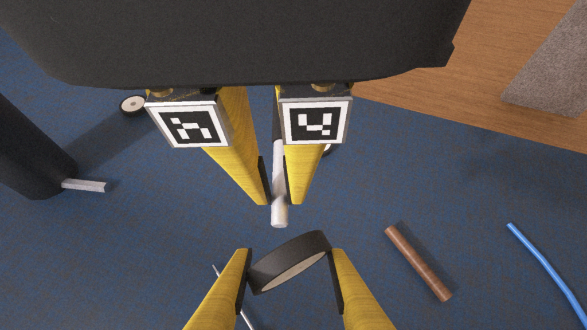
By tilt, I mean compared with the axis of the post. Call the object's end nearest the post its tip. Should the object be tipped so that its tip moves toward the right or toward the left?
Its tip should move toward the right.
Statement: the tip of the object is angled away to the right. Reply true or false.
false
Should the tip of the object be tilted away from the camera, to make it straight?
No
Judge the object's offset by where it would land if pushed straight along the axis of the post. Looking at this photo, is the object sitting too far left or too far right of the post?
It's sitting too far right.
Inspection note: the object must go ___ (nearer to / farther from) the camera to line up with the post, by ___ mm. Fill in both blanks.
Nearer to, 5 mm
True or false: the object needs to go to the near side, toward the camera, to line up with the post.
True
